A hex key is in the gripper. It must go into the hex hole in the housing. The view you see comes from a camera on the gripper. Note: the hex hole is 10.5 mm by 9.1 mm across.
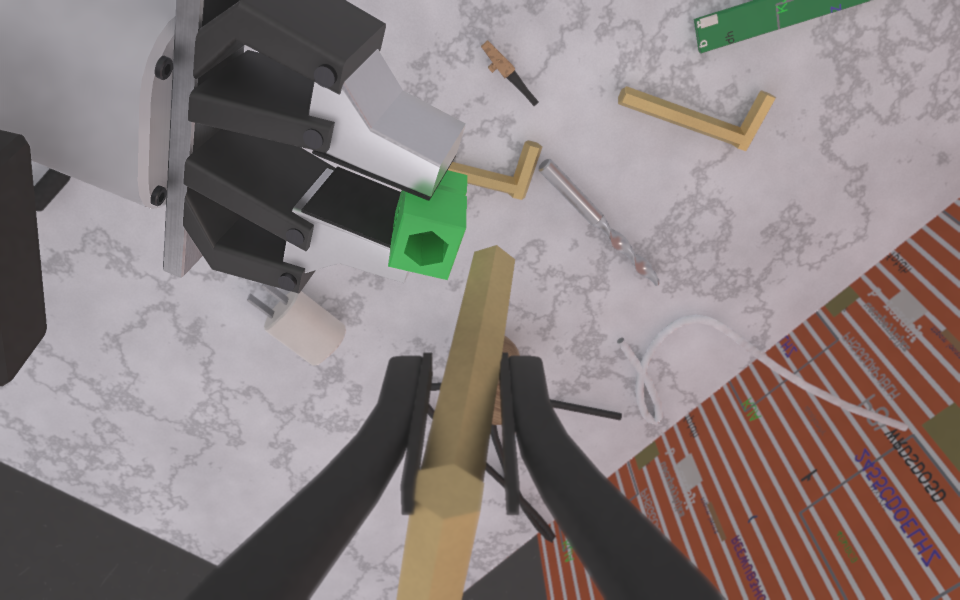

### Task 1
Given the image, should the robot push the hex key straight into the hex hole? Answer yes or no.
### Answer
No. Swing the hex key's rear end 6° right and 11° farther from the camera, pivoting on its leading end. Twist it 8° clockwise, as seen from its rear end. Shift the hex key 1.46 cm left and 0.59 cm farther from the camera. Then guide it straight in.
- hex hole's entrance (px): [426, 248]
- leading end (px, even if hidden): [493, 264]
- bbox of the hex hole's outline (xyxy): [404, 231, 448, 265]
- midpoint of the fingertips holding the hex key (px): [465, 363]
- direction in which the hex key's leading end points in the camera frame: [0.10, -0.49, 0.86]
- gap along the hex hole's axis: 1.23 cm
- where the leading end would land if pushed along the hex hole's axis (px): [492, 229]
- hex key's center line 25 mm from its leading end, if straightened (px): [494, 349]
